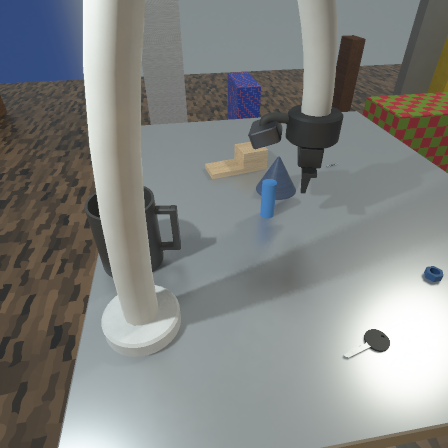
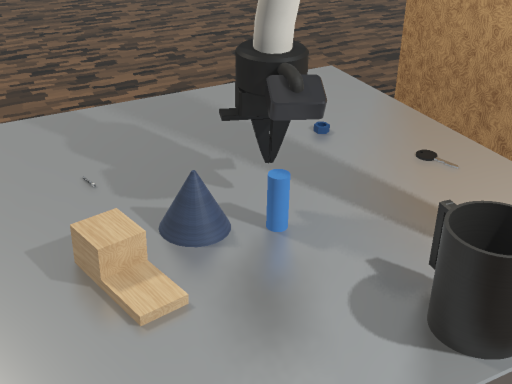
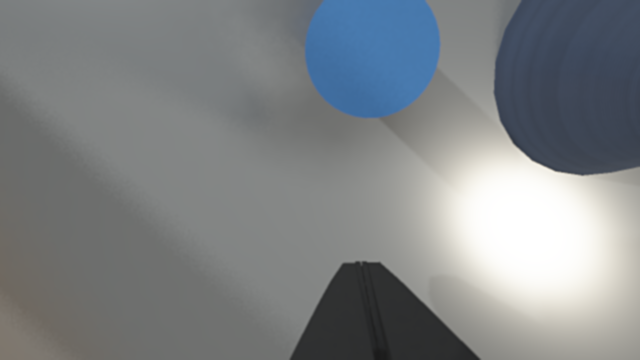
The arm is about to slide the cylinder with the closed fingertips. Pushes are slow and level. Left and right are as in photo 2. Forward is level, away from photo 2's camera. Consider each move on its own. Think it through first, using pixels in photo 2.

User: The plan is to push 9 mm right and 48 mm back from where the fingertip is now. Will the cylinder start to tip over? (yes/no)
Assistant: Center of mass: (278, 200)
Path: (268, 161) to (277, 182)
The push is 50 mm up, and the edge of the base is 12 mm past the center of mass.
Tipping takes table friction over about 0.2, and most tables have more.
Answer: yes

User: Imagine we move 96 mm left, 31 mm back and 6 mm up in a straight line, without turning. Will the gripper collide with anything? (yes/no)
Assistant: Path of the gripper's tip: (268, 161) to (178, 168)
Height above the table: 50 mm to 56 mm
Nothing is in the way.
Answer: no
